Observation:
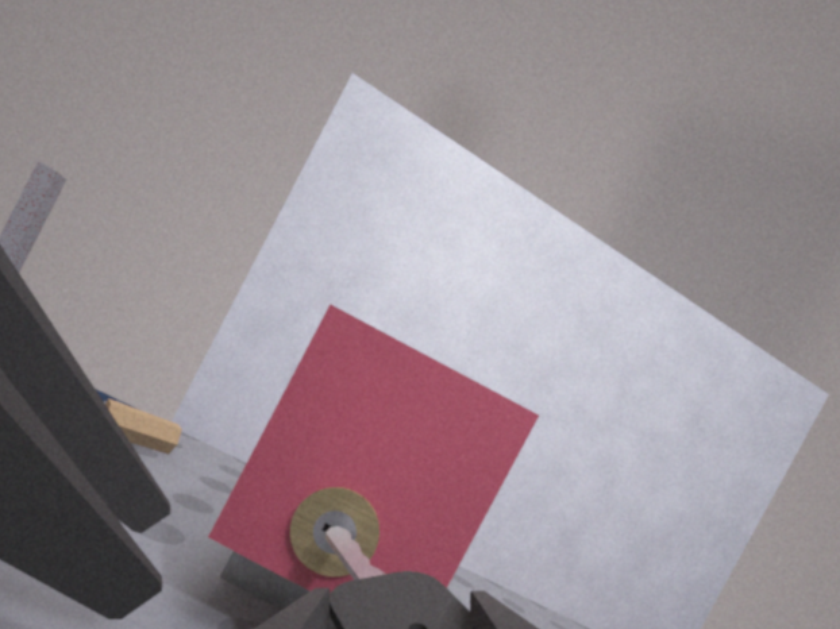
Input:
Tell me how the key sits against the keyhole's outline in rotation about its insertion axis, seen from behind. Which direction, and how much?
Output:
Counterclockwise, 27 degrees

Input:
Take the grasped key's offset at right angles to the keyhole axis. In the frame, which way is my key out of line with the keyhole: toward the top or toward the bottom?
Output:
top

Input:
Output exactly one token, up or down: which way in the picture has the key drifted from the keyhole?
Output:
up

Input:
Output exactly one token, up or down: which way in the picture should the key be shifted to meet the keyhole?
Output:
down

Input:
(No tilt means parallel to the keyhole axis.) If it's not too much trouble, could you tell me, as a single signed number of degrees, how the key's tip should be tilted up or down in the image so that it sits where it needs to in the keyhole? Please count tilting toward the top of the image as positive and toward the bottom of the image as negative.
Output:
-13°

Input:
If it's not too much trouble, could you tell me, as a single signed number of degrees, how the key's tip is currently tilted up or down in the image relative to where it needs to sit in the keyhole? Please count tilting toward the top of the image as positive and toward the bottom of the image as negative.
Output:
+13°

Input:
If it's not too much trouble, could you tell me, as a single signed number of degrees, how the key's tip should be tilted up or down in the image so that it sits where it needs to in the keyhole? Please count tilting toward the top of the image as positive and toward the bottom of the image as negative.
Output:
-13°

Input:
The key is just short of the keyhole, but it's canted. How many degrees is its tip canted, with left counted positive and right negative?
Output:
+26°

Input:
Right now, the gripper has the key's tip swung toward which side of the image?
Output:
Left
